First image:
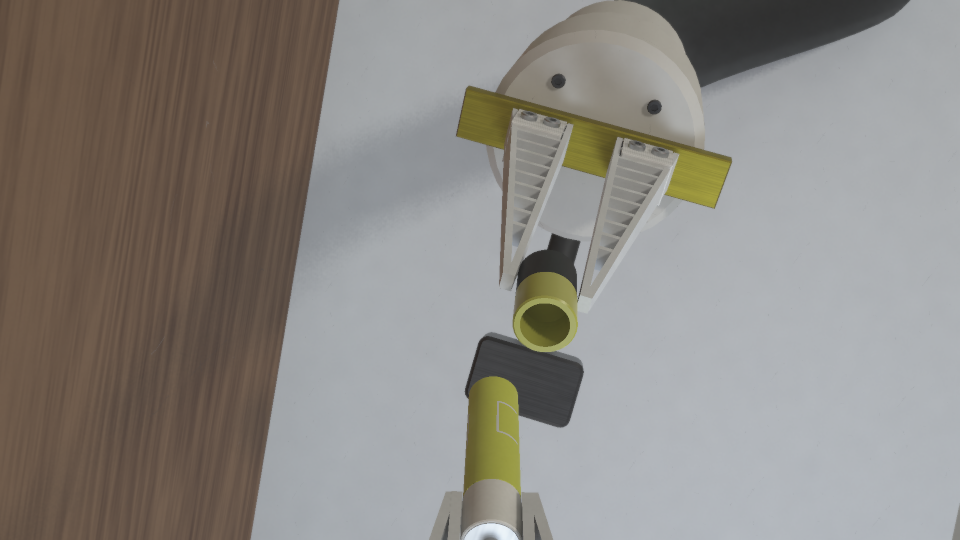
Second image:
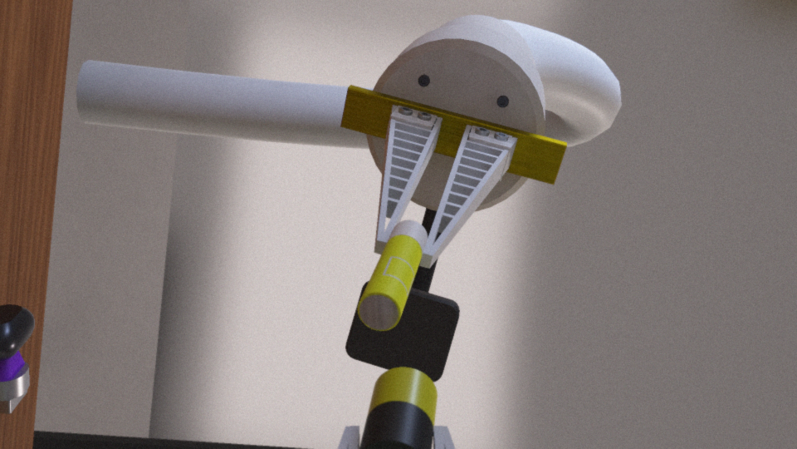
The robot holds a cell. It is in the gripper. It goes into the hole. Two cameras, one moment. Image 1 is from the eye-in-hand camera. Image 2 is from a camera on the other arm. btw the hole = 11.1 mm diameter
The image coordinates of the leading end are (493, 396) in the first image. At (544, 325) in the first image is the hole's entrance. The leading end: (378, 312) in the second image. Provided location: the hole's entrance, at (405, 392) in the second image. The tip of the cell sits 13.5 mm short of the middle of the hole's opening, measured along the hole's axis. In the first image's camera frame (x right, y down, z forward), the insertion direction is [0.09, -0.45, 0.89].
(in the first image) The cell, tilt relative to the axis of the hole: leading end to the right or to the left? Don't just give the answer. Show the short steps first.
Leading end at (493, 396)
30 mm back along its center line: (492, 489)
If it were straight, that would be at (481, 490)
The difference has a component of 11.0 px to the right
At about 5.47 px/mm, that's 11.0 / 5.47 = 2.0 mm
Its tail end leans asin(2.0 / 30) = 4° that way, so its leading end points to the left
Answer: Left
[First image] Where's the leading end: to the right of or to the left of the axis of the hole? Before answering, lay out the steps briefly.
Leading end at (493, 396), hole at (544, 325)
Gap along the axis ≈ 13.5 mm
Pushed straight in, it lands at (497, 362)
Its miss has a component of 43.5 px to the left
Scale that way ≈ 4.47 px/mm
Offset = 43.5 / 4.47 = 9.7 mm
Answer: Left
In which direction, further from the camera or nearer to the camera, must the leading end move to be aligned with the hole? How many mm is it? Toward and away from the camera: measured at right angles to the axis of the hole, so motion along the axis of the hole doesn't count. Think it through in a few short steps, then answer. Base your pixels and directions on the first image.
Leading end at (493, 396), hole at (544, 325)
Gap along the axis ≈ 13.5 mm
Pushed straight in, it lands at (497, 362)
Its miss has a component of 41.2 px further from the camera
Scale that way ≈ 3.82 px/mm
Offset = 41.2 / 3.82 = 10.8 mm
Answer: 10.8 mm nearer
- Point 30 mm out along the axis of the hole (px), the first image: (541, 404)
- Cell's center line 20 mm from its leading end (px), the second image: (394, 273)
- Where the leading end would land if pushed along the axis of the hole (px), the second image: (370, 345)
